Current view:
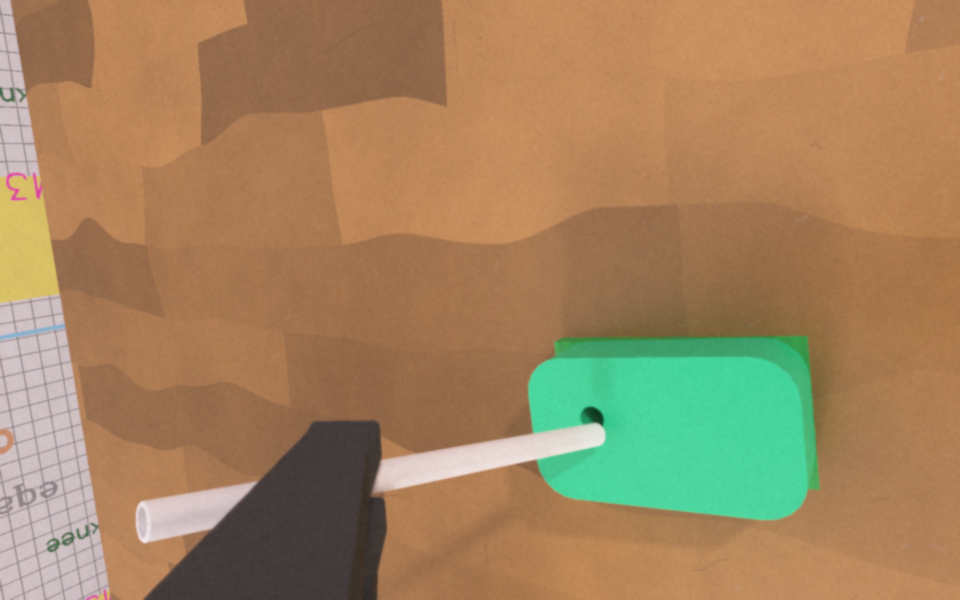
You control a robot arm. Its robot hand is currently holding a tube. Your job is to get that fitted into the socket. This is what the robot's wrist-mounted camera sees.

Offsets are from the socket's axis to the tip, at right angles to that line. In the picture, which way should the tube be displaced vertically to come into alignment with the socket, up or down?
Up
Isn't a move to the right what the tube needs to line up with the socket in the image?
No
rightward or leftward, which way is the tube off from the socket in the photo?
rightward
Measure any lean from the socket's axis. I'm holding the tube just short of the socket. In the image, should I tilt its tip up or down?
Up
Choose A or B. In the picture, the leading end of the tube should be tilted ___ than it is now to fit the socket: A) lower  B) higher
B
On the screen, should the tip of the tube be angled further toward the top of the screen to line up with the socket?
Yes
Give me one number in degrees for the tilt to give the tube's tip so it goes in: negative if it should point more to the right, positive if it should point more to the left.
+16°
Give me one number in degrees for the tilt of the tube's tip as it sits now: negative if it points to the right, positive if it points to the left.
-16°
